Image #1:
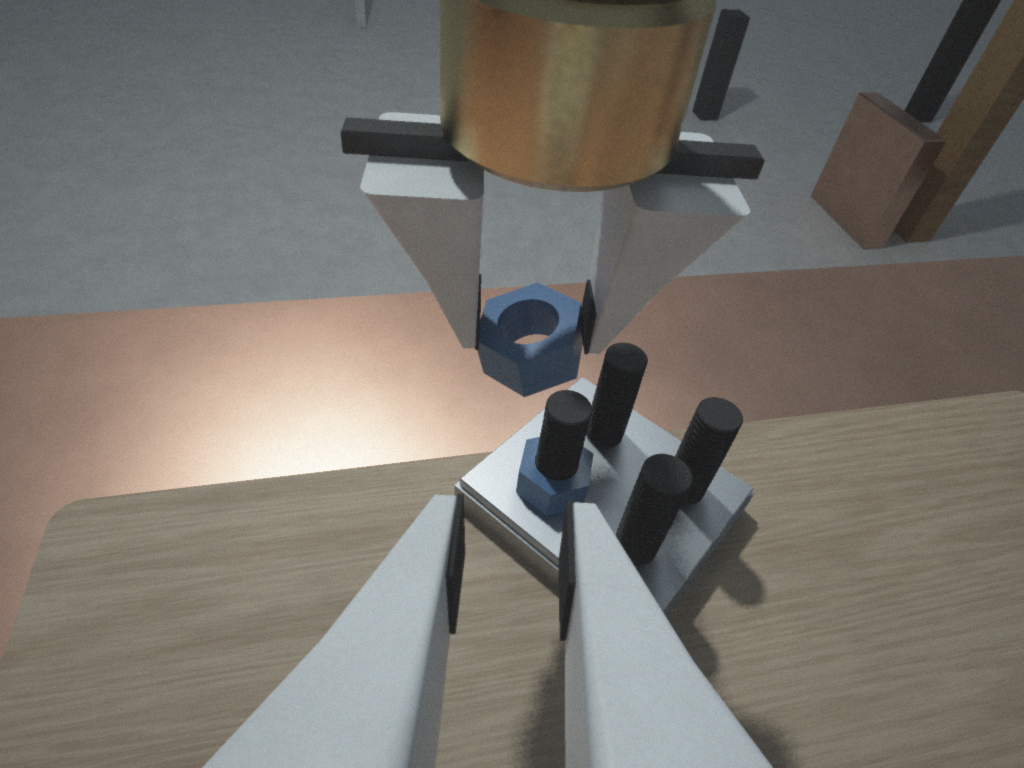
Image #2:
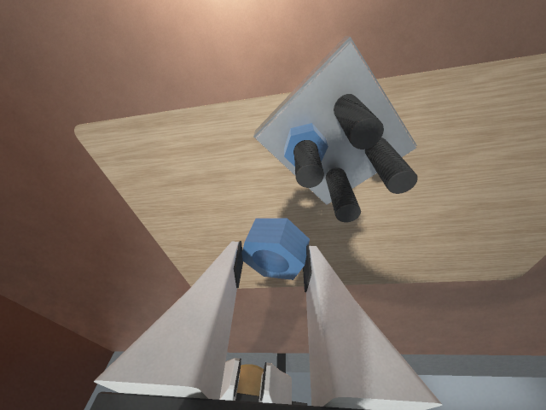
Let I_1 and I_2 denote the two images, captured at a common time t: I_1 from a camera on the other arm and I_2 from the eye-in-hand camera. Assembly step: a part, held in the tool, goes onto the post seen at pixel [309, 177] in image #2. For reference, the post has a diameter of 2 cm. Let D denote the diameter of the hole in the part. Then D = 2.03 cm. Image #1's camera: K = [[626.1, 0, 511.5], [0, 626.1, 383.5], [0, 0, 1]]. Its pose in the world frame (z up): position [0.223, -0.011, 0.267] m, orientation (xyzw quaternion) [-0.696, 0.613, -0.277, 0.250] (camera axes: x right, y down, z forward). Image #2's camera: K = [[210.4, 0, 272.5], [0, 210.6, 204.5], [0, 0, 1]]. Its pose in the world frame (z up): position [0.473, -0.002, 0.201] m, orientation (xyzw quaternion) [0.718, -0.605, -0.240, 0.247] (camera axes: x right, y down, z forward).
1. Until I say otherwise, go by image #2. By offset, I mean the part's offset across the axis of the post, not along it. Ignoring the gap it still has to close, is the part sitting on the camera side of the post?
No
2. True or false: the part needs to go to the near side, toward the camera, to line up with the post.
True
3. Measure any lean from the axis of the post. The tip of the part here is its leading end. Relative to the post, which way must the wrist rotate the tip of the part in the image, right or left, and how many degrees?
Left, 13.5 degrees
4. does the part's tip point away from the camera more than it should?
no
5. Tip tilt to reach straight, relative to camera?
1.7° away from the camera.
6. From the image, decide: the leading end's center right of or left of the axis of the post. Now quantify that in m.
0.0218 m left
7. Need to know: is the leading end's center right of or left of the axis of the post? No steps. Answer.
Left
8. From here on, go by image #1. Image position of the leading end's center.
(534, 355)
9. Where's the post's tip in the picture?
(569, 405)
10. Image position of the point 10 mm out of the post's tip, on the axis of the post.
(572, 389)
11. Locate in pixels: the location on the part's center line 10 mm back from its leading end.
(530, 335)
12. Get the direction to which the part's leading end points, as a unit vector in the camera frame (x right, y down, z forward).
[0.15, 0.63, 0.76]
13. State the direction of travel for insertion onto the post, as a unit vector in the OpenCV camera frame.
[-0.08, 0.69, 0.72]
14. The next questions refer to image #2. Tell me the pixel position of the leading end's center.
(278, 237)
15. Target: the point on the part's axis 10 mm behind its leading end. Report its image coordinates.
(273, 251)
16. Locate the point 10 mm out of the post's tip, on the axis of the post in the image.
(311, 185)
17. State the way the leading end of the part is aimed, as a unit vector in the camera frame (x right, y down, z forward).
[0.27, -0.66, 0.70]
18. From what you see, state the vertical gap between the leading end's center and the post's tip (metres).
0.0426
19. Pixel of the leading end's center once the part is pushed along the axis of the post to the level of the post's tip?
(280, 193)
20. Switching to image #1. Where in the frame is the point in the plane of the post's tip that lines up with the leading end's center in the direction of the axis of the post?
(522, 433)
